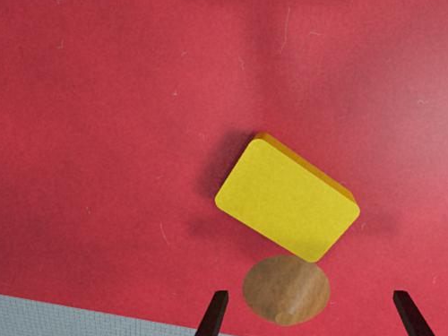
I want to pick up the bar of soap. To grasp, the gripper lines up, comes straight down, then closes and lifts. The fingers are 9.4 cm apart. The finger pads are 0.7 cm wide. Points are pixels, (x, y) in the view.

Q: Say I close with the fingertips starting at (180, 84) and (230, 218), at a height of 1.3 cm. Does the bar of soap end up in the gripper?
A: No
